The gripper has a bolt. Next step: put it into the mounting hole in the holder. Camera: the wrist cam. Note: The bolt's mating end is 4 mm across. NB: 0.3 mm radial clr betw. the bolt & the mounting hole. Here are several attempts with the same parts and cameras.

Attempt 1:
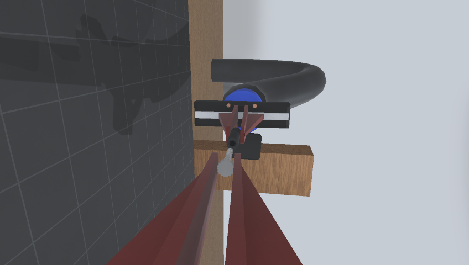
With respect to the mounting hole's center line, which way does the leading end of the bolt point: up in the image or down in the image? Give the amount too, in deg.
up, 2°
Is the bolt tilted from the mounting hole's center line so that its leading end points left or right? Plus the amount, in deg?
left, 1°
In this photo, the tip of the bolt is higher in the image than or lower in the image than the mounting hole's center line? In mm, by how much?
lower, 0.1 mm
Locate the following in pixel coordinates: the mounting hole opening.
[232, 143]
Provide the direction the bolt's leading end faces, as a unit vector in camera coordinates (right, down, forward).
[0.06, -0.23, 0.97]

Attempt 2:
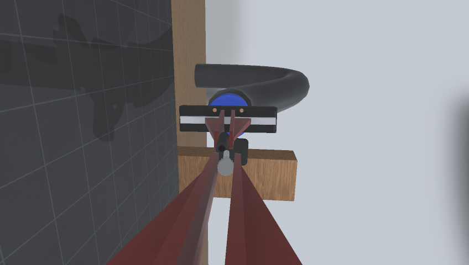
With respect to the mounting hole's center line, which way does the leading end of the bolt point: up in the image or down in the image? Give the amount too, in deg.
down, 1°
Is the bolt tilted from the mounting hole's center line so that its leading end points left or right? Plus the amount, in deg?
left, 1°
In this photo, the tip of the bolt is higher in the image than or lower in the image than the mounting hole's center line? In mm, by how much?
lower, 0.4 mm
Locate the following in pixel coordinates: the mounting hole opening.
[221, 148]
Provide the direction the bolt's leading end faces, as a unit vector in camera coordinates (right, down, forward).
[-0.02, -0.17, 0.99]

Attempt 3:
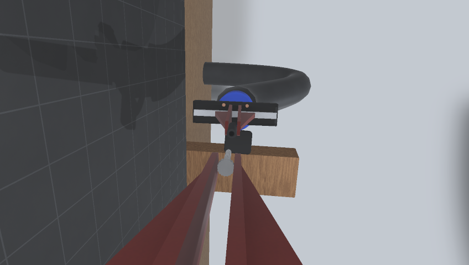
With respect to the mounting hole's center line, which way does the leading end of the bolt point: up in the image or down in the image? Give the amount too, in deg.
0°
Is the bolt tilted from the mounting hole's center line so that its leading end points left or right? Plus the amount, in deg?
0°
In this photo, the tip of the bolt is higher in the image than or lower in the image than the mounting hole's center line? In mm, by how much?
0.0 mm
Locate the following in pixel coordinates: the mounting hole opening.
[231, 133]
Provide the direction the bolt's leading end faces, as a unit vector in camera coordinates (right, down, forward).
[0.02, -0.19, 0.98]

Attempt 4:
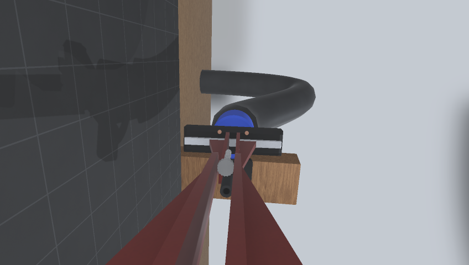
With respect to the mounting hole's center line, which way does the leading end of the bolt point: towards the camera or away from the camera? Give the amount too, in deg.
0°
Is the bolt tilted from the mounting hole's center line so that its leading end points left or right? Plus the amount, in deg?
0°
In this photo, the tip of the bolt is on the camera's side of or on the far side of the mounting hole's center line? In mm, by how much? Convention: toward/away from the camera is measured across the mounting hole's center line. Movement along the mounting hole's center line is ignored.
camera's side, 28.2 mm
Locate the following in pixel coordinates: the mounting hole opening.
[226, 191]
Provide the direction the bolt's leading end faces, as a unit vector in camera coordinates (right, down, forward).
[0.02, -0.19, 0.98]
